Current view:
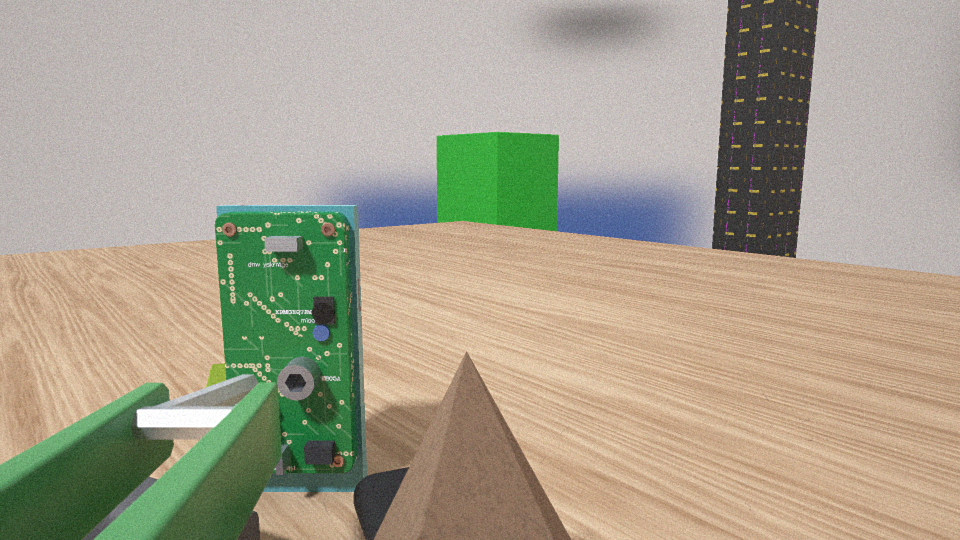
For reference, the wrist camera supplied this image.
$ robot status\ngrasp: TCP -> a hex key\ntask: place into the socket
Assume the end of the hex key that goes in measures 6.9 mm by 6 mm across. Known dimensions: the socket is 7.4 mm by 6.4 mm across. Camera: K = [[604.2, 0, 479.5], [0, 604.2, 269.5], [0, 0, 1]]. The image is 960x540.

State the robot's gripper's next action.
Swing the hex key's back end 12° down in the image, pivoting on its leading end. Move the hex key 3.7 mm right and 10.8 mm down in the image. Then guide it straight in.
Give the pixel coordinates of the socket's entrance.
(295, 382)
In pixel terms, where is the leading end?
(248, 384)
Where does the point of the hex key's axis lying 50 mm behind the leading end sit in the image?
(155, 423)
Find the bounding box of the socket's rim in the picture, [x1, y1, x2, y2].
[285, 373, 305, 391]
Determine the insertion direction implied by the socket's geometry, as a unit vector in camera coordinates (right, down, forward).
[0.00, -0.17, 0.99]
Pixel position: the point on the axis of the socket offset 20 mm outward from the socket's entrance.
(276, 405)
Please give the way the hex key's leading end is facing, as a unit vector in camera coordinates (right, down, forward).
[0.00, 0.03, 1.00]
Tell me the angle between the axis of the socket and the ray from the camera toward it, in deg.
26°
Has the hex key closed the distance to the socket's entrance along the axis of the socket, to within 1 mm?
No
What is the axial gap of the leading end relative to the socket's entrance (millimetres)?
30.9 mm
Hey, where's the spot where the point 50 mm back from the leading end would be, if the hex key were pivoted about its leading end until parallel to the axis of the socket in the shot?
(156, 471)
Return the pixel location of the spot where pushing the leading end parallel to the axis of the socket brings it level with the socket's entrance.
(282, 352)
